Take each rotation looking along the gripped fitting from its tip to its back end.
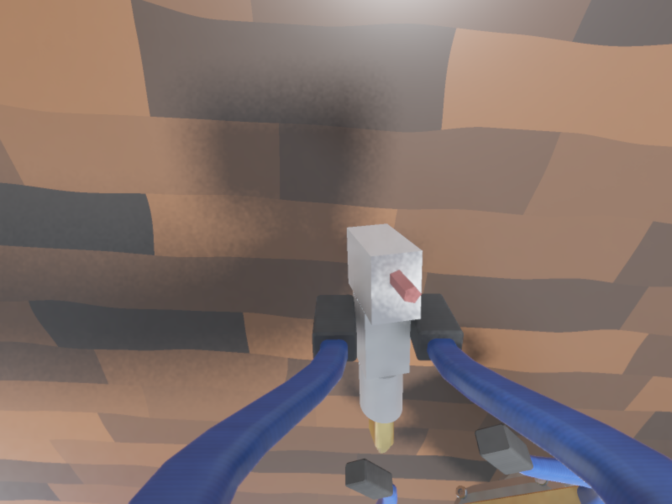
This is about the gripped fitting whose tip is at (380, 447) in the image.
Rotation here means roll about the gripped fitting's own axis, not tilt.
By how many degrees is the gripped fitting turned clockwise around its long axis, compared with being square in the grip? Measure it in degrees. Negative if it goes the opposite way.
11
